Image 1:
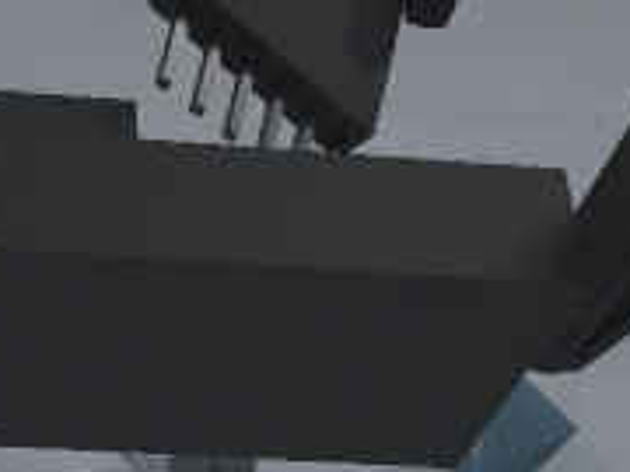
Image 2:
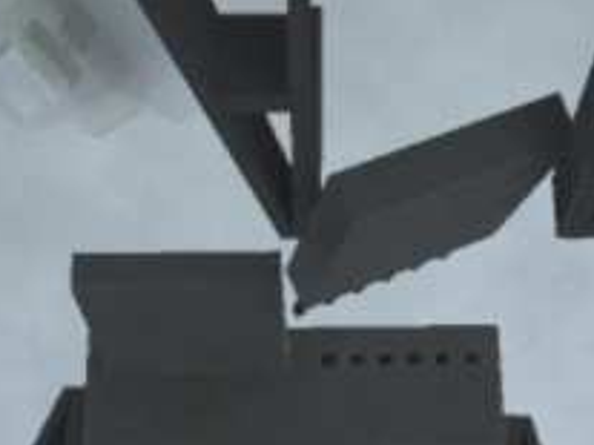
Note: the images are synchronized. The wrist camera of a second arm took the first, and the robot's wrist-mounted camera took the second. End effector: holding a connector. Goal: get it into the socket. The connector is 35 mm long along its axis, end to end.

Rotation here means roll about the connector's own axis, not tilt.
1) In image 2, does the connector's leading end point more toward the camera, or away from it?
away

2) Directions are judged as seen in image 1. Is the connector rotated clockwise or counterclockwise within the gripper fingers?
clockwise

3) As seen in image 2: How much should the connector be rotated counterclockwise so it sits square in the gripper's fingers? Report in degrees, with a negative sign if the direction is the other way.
-26

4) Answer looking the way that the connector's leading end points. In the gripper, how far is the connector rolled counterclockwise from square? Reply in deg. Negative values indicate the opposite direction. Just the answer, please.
26

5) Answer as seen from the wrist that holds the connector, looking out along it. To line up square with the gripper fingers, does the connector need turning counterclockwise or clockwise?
clockwise
